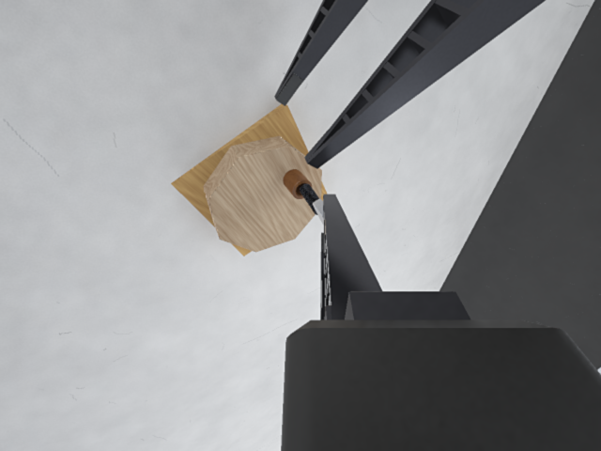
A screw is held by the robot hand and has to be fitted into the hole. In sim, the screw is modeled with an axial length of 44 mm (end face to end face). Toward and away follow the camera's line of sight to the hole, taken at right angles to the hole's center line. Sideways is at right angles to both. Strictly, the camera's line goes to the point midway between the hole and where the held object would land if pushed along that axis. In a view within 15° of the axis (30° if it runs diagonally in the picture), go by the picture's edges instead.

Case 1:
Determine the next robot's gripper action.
Tilt the screw's tail end 6° right and 7° to the near side, pivoting on its tip. Shift the screw 0.002 m left and 0.001 m to the far side. Then slide it straight in.
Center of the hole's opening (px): (302, 190)
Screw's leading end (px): (305, 188)
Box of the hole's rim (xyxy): [296, 184, 308, 195]
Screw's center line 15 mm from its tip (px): (315, 203)
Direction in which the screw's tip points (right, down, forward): [-0.41, -0.69, 0.59]
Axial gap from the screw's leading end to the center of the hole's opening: 0.002 m
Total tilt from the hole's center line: 9°
